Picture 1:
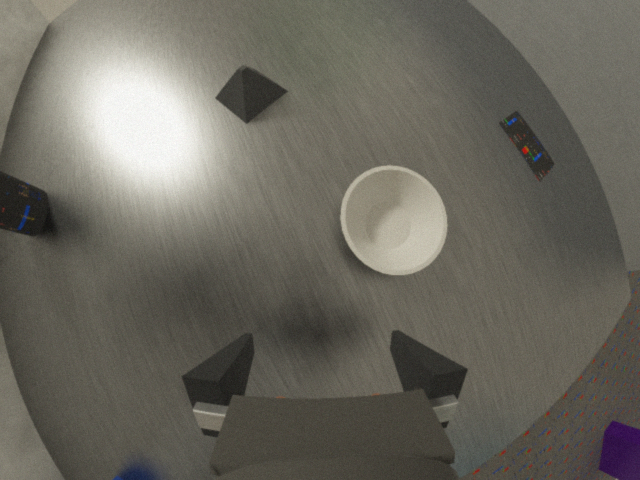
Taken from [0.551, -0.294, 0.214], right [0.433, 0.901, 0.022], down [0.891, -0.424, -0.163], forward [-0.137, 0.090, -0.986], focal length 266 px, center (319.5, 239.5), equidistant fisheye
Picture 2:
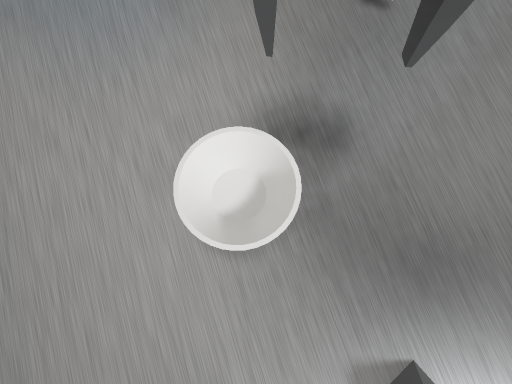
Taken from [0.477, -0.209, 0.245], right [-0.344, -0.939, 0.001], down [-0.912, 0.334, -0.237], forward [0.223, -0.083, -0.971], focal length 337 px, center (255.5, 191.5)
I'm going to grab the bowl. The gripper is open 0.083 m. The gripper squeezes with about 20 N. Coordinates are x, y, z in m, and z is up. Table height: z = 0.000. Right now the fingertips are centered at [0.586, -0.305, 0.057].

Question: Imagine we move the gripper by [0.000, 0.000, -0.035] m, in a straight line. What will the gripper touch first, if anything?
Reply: Nothing
